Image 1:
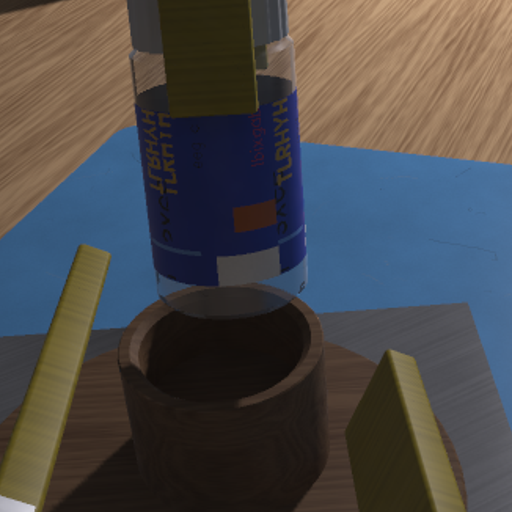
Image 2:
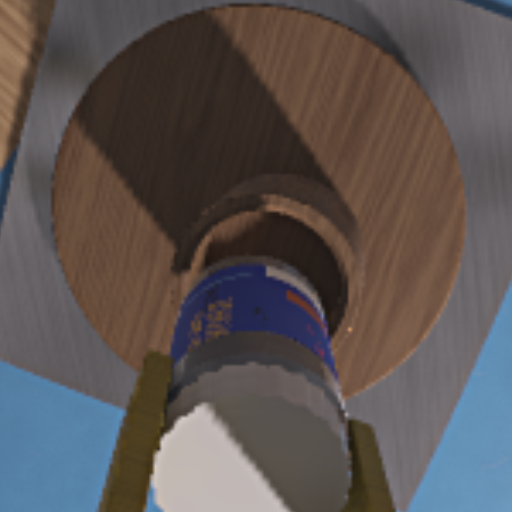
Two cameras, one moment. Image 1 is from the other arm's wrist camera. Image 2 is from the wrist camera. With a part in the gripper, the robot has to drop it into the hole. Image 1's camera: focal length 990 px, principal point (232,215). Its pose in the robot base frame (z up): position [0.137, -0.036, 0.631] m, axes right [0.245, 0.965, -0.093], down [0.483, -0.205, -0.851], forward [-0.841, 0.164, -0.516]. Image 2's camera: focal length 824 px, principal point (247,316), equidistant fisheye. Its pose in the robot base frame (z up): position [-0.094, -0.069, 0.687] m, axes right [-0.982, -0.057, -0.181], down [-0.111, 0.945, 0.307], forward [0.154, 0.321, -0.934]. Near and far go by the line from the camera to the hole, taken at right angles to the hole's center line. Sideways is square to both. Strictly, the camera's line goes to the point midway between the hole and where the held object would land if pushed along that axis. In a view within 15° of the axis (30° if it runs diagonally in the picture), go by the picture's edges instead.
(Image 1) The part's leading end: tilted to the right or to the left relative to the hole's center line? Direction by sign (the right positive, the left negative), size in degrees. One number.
-1

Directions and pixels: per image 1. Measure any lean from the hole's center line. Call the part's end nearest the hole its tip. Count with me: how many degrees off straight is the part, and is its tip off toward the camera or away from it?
11 degrees, toward the camera.

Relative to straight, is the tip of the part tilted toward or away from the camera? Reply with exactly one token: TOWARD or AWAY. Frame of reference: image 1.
TOWARD

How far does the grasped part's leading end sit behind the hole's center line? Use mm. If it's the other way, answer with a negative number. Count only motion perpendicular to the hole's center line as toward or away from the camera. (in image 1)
+0.2
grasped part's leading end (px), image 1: (232,289)
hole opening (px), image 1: (220,340)
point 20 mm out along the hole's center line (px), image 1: (212,276)
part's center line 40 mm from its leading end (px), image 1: (219,135)
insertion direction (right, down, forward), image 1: [0.09, 0.85, 0.52]
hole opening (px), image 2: (263,288)
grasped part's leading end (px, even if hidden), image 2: (250,322)
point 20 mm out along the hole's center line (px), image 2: (250,310)
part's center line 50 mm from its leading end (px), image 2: (251,415)
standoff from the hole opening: 15.2 mm
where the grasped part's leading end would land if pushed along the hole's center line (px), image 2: (260,304)
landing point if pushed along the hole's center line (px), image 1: (238,337)

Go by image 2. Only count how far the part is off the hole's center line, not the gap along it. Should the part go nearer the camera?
Yes
